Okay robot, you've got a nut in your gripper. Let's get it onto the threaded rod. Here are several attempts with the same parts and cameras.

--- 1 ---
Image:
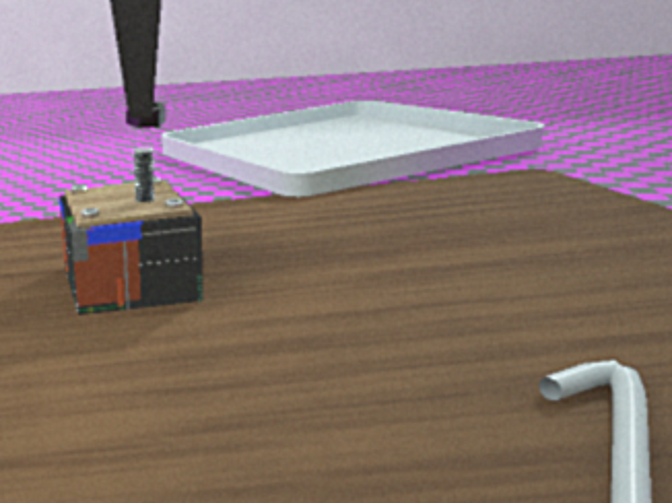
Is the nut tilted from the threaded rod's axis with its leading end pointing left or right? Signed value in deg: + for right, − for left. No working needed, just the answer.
-5
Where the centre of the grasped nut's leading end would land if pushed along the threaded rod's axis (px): [146, 149]
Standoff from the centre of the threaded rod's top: 9.5 mm

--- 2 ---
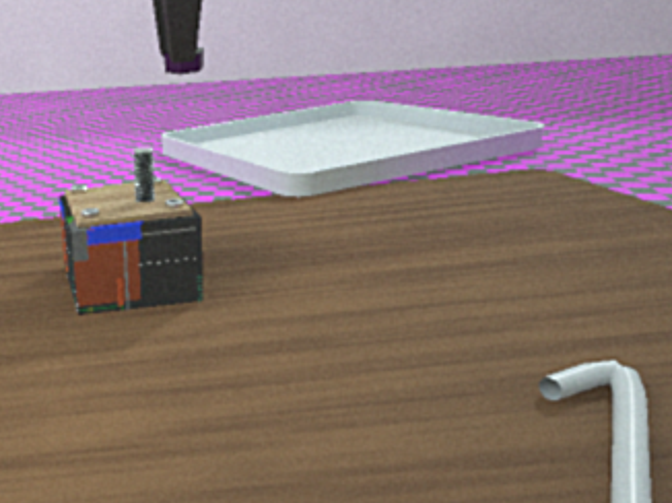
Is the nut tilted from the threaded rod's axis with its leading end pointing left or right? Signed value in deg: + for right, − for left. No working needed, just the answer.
-1
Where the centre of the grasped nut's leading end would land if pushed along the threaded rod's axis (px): [185, 144]
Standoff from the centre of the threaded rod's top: 27.1 mm

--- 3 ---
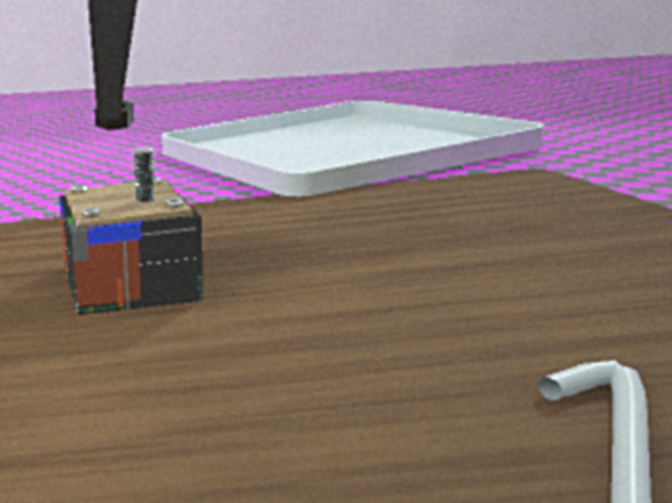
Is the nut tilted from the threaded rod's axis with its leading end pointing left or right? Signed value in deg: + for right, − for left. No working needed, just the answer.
-1
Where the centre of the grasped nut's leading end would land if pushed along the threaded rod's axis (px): [116, 151]
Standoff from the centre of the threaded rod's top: 10.5 mm

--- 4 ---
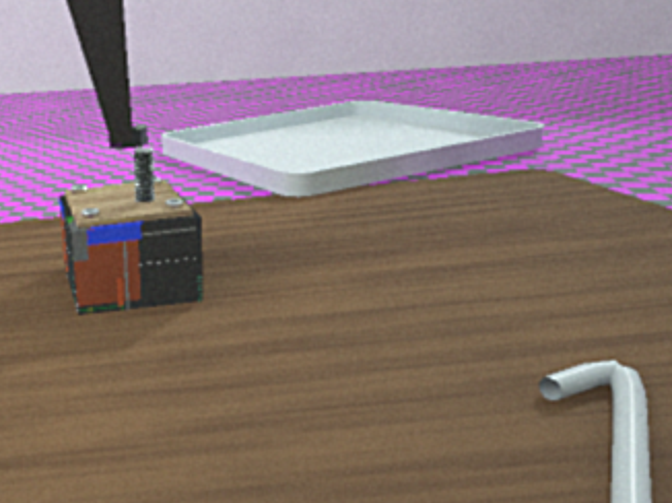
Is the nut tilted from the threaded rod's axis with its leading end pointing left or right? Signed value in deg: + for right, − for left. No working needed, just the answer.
0
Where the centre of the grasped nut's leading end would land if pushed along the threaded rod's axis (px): [128, 151]
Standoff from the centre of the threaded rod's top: 1.7 mm

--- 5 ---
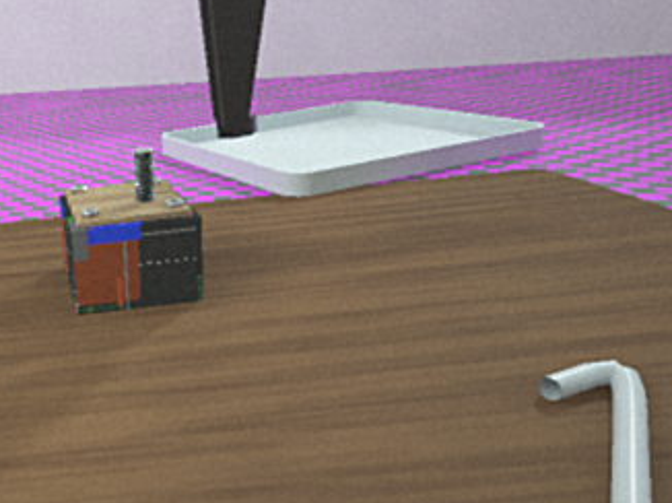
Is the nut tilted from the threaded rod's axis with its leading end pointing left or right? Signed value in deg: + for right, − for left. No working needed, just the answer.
5
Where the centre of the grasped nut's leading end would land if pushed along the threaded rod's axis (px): [237, 141]
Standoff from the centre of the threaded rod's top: 2.2 mm

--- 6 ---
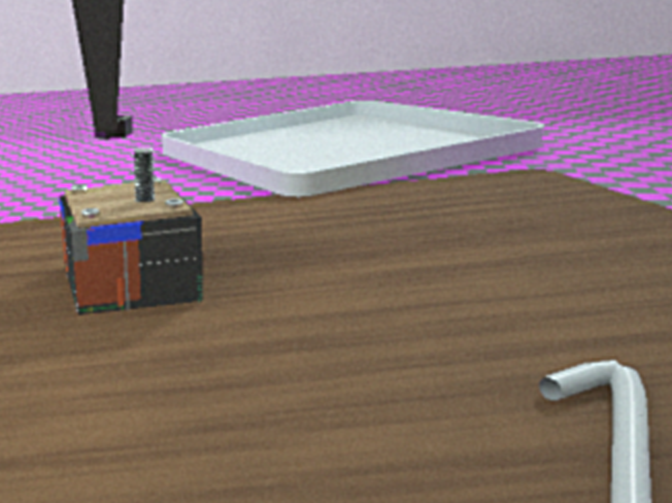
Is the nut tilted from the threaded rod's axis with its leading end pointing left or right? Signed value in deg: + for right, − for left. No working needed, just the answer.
0
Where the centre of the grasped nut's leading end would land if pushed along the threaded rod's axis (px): [114, 151]
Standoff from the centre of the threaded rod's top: 5.9 mm

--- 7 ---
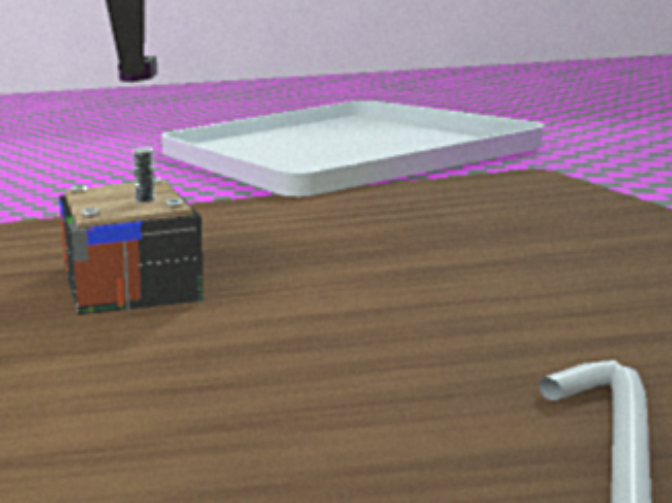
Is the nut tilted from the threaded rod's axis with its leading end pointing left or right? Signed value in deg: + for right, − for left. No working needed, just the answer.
3
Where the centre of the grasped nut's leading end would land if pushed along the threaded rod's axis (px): [141, 144]
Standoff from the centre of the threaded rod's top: 24.9 mm

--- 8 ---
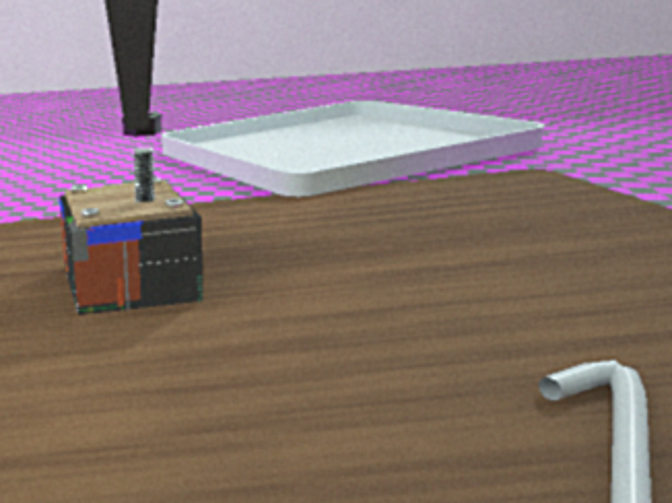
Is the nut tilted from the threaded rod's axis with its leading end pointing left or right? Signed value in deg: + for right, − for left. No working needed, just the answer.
0
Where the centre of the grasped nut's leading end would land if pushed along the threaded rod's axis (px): [143, 149]
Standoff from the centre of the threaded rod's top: 5.8 mm
